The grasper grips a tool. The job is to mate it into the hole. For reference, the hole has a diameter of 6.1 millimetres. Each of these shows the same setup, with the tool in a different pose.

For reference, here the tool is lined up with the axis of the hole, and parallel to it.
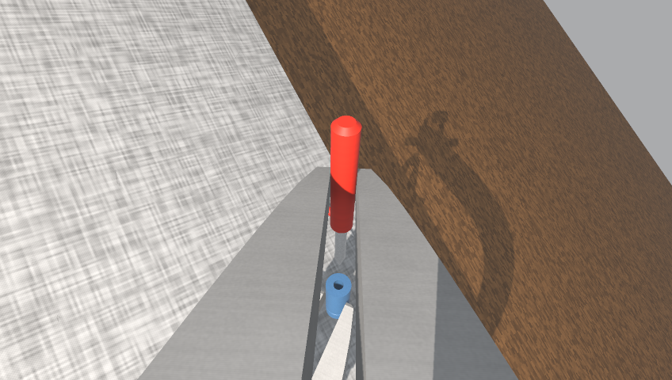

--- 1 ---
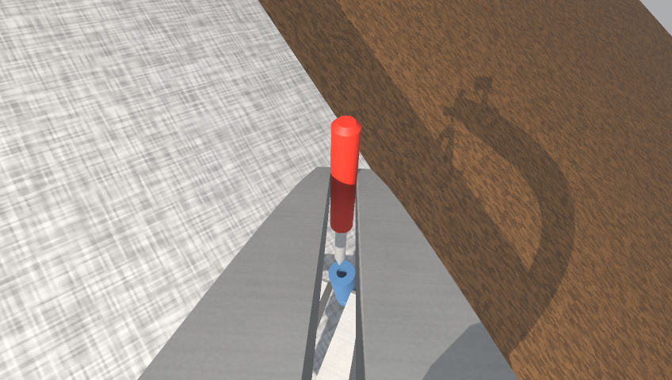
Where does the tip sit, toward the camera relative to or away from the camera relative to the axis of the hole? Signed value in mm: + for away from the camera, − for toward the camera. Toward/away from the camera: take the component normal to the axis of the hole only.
0.0
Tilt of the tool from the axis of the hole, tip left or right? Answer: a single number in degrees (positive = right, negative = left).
-8.9
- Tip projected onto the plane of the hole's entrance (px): (341, 272)

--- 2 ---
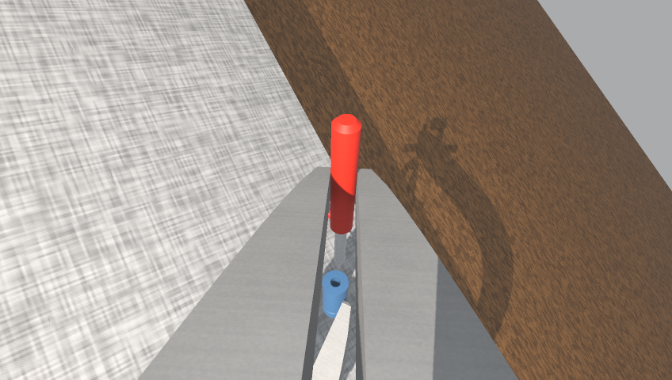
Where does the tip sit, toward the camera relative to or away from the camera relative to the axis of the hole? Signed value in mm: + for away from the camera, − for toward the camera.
-0.4
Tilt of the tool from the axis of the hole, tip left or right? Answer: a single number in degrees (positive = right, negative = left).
-0.1
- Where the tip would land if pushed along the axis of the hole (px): (338, 283)

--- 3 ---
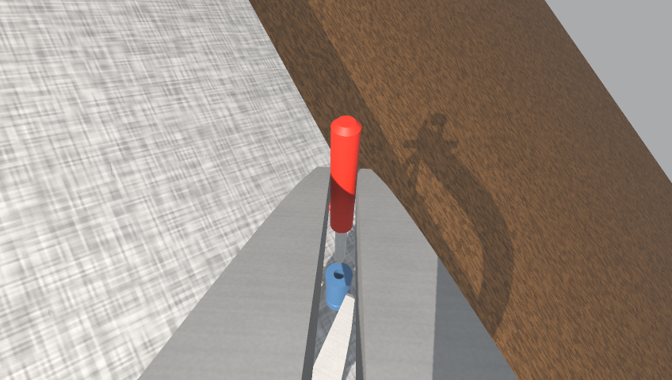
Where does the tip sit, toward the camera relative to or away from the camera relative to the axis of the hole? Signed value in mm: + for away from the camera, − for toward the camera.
0.0
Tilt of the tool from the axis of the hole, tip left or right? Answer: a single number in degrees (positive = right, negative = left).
0.0
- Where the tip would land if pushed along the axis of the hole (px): (339, 274)

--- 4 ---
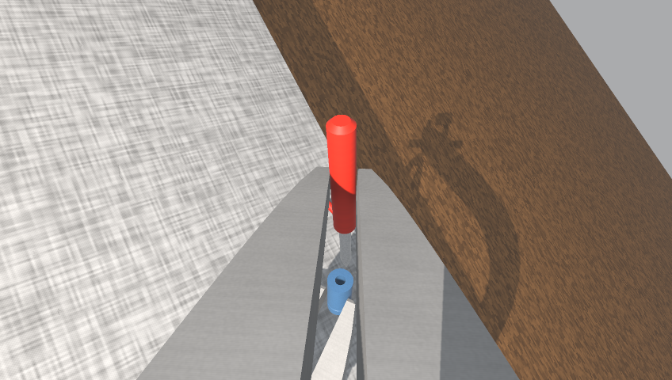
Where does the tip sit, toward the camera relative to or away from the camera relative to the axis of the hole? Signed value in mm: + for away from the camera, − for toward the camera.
-1.5
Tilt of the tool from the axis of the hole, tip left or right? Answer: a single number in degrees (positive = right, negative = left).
3.3
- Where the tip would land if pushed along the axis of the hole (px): (344, 283)

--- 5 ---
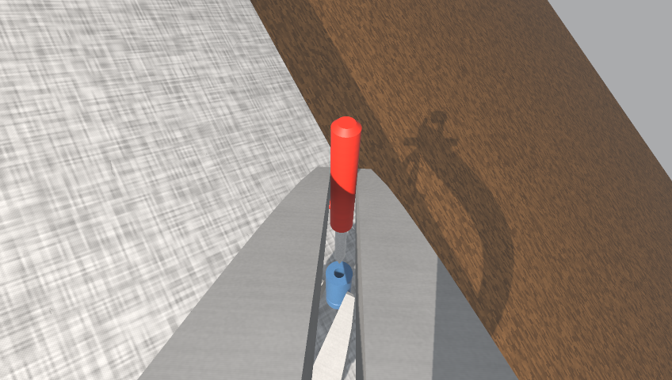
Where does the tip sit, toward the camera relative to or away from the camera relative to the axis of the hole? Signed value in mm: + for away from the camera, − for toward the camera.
0.1
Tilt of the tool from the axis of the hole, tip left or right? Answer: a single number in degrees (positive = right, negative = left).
0.0
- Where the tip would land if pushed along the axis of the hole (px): (339, 272)

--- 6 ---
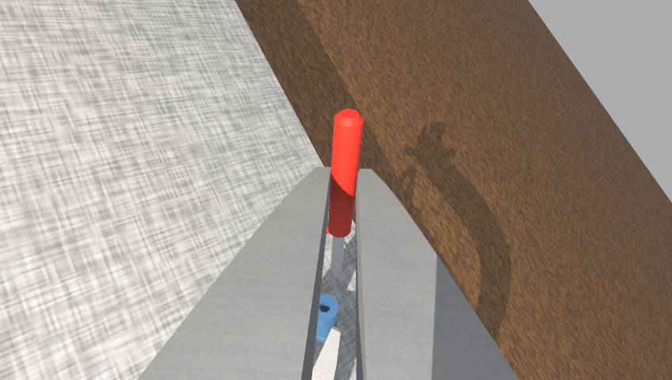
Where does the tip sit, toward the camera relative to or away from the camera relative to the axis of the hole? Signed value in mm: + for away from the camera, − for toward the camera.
7.1
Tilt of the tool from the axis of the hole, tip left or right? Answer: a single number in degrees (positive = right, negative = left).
-1.5
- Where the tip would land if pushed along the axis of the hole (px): (334, 295)

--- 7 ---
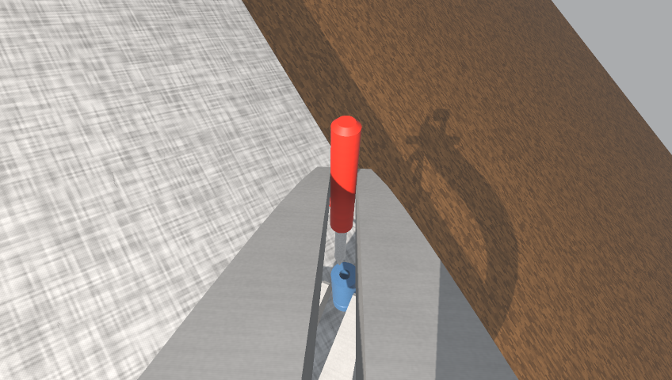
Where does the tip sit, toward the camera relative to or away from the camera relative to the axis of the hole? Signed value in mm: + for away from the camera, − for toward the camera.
1.8
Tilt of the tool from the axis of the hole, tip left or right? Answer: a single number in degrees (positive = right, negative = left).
-2.4
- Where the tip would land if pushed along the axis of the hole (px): (339, 271)
